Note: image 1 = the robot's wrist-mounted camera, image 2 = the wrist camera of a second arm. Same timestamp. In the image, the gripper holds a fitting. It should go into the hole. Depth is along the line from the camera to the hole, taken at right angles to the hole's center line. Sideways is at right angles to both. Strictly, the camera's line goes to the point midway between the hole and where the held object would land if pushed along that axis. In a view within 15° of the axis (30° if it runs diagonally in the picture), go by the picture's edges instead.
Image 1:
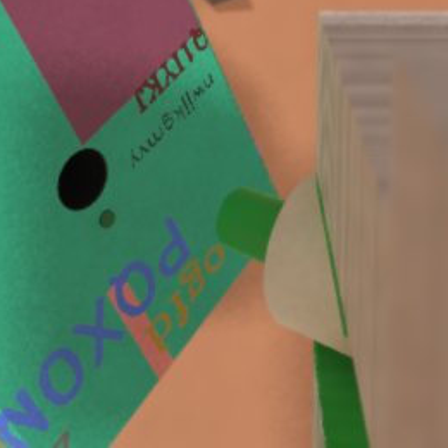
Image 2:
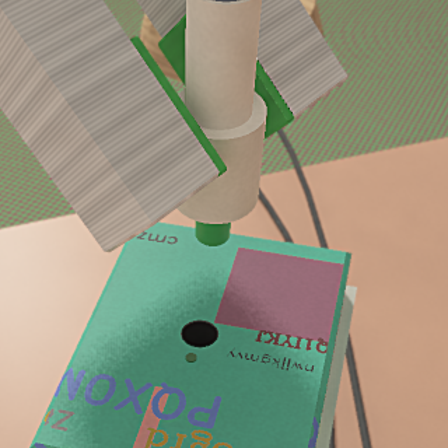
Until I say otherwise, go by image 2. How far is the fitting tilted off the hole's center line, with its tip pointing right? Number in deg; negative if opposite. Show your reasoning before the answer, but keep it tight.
Tip at (212, 234)
30 mm back along its center line: (220, 72)
If it were straight, that would be at (216, 64)
The difference has a component of 4.4 px right
At about 7.38 px/mm, that's 4.4 / 7.38 = 0.6 mm
Its tail end leans asin(0.6 / 30) = 1° that way, so its tip points left
So: -1

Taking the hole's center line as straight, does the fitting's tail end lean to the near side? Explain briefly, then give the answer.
If it were straight, the fitting would be seen about 50° from end-on
It's seen about 46° from end-on
Its tail end leans 50 - 46 = 4° to the near side, so its tip points to the far side
So: Yes

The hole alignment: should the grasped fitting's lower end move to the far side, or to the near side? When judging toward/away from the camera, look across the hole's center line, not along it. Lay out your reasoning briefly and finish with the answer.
Image 2: tip at (212, 234), hole at (199, 333)
Image 1: tip at (235, 216), hole at (83, 179)
Let g be the gap along the axis, d the offset away from image 2's camera, and s the offset to the right in image 2
s ≈ 2.0 mm
In image 2 it looks 16.1 mm out along the axis: 0.69 g + 0.73 d - 0.01 s = 16.1
In image 1 it looks 14.3 mm out along the axis: 0.66 g - 0.73 d + 0.19 s = 14.3
Solving: g = 22.3 mm, d = 1.0 mm
So: Near side
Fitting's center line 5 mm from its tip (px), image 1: (278, 233)
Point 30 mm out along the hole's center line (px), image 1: (294, 267)
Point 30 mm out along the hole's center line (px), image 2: (200, 200)
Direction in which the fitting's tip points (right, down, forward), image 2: [-0.01, 0.63, 0.78]
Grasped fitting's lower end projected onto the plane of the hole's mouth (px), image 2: (210, 329)
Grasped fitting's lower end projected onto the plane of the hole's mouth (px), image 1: (88, 159)
